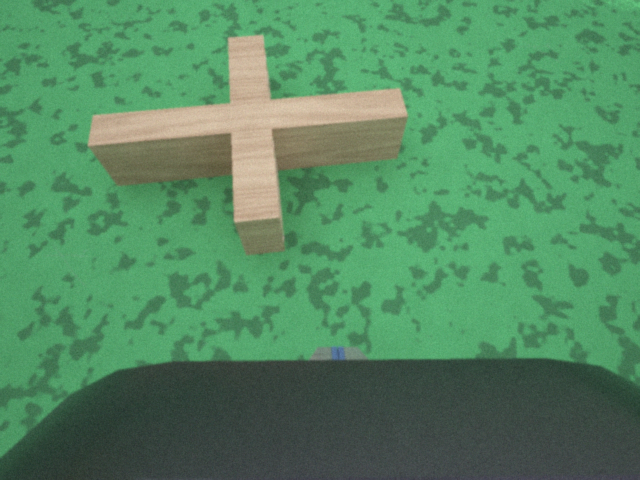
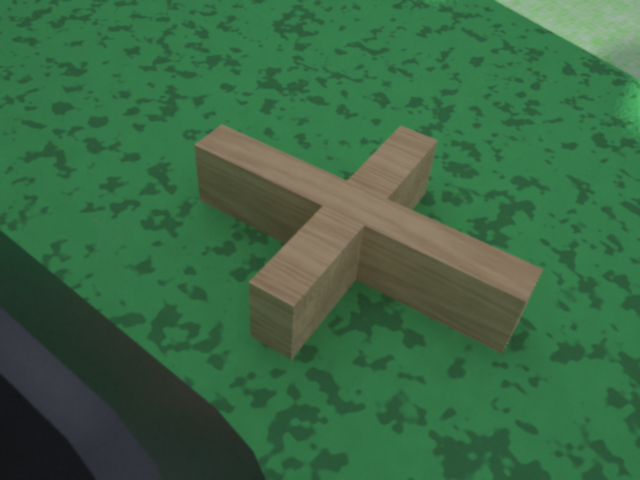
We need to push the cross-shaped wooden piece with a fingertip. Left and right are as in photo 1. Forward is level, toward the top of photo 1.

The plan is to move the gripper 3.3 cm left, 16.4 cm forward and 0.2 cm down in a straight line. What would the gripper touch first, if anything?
Nothing
